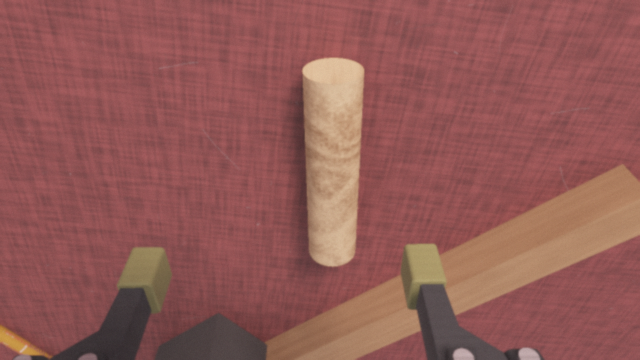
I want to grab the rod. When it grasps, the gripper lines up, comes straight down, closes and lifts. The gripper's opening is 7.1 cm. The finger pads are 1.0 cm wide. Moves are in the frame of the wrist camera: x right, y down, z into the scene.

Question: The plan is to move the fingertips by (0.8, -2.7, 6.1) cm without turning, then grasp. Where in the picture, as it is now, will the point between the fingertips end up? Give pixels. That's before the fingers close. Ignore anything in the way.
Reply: (315, 173)

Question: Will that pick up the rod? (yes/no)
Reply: yes

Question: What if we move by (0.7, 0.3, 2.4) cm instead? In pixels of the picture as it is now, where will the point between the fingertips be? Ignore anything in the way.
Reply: (310, 257)

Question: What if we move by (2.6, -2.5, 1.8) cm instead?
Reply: (365, 179)

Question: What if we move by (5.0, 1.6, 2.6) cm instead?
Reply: (428, 292)
